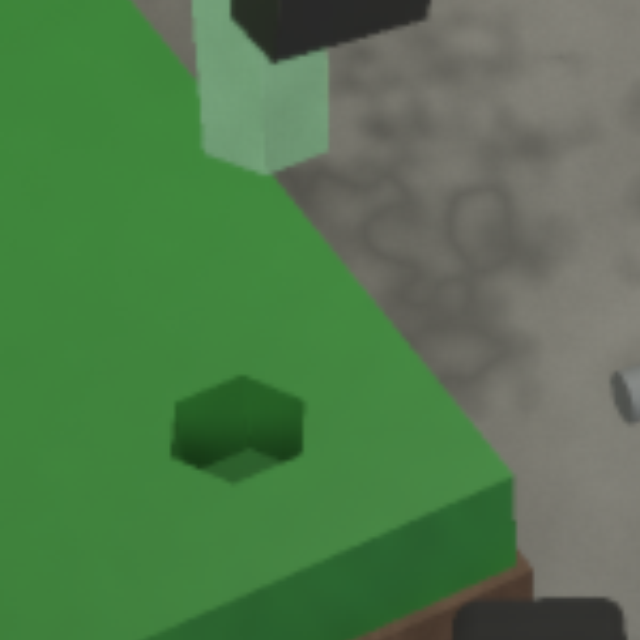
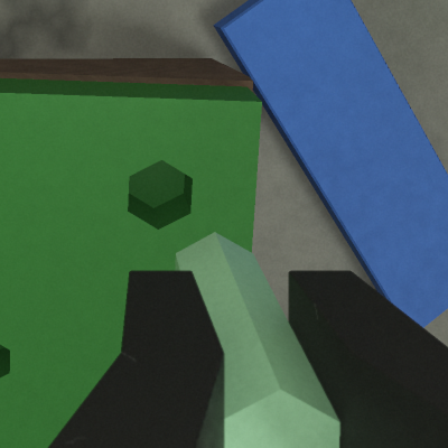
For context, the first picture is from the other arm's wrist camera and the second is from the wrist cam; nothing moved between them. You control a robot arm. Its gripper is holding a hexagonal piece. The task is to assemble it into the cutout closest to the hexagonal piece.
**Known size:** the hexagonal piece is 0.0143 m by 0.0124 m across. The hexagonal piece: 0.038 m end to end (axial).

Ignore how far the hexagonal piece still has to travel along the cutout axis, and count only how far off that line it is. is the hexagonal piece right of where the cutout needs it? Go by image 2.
yes
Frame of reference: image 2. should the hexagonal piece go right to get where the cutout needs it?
no
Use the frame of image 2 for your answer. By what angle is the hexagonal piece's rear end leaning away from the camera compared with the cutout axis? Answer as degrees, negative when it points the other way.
-1
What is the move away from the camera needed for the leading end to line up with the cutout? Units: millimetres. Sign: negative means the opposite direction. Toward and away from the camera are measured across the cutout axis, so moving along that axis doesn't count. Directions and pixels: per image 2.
3.3
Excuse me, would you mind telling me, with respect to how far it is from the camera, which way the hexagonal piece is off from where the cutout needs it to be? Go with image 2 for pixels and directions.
Too near the camera
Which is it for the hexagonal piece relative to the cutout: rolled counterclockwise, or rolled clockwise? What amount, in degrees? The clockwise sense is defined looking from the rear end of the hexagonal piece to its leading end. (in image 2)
2° counterclockwise
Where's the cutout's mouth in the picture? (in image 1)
[238, 428]
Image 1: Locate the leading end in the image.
[267, 128]
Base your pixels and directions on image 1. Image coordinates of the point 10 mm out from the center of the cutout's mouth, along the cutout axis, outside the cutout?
[231, 364]
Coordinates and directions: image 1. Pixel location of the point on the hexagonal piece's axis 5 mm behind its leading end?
[264, 89]
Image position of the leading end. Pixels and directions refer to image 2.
[214, 274]
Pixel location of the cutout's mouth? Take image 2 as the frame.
[160, 195]
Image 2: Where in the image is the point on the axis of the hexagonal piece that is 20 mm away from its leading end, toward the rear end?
[240, 349]
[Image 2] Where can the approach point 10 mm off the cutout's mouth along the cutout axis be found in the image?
[164, 213]
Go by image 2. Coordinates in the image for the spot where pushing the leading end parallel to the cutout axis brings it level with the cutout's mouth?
[179, 175]
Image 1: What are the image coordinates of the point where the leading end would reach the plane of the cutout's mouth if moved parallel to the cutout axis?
[293, 435]
